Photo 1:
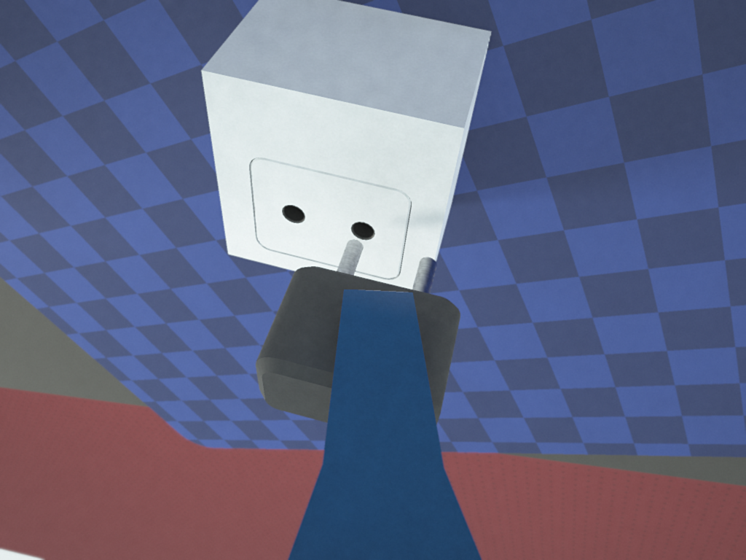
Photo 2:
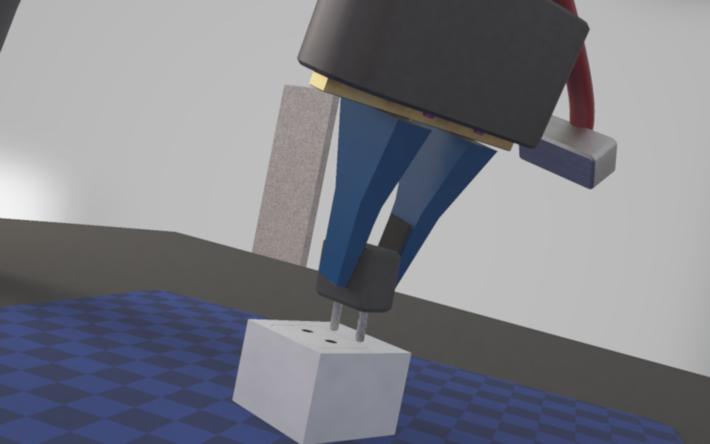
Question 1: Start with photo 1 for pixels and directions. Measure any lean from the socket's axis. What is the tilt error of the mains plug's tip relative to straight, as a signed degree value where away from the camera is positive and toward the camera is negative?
-2°
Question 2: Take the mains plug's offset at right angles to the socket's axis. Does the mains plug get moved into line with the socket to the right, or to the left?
left
